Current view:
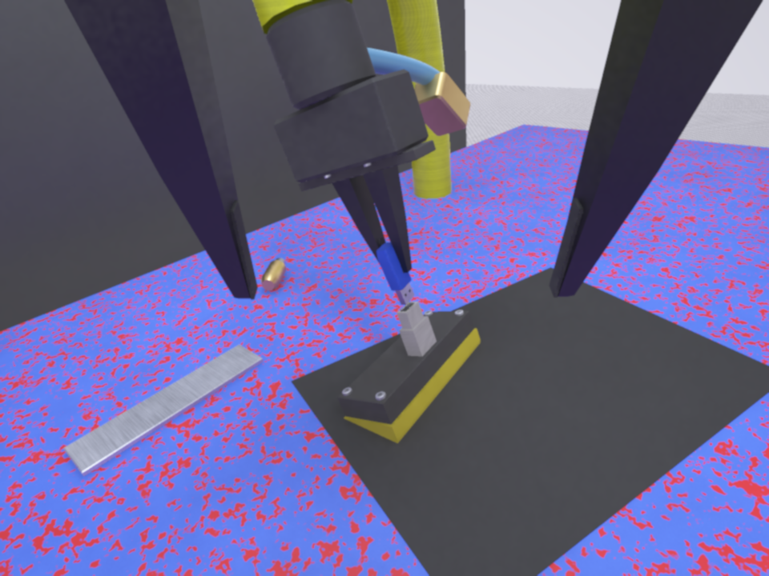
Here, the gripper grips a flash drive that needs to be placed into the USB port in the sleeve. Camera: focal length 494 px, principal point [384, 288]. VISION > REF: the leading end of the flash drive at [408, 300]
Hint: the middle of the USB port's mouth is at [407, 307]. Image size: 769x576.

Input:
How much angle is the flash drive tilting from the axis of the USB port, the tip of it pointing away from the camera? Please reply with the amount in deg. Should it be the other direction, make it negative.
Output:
5
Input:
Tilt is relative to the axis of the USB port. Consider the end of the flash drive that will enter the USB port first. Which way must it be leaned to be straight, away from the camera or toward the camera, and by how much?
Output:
Toward the camera, 5°
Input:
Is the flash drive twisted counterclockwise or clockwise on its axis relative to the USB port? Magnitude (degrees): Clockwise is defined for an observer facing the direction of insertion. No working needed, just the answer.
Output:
0 degrees
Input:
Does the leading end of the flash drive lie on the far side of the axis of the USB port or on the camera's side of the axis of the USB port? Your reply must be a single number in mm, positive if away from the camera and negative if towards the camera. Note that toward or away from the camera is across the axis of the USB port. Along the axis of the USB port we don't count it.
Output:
-3.4
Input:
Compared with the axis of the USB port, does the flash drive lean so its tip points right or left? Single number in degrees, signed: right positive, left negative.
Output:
3
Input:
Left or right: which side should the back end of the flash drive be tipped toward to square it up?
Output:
Right
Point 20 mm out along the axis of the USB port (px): [398, 281]
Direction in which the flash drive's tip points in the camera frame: [0.38, 0.84, 0.39]
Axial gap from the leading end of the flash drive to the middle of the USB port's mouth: 6.1 mm
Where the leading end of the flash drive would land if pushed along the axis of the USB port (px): [410, 307]
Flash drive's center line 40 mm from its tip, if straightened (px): [388, 246]
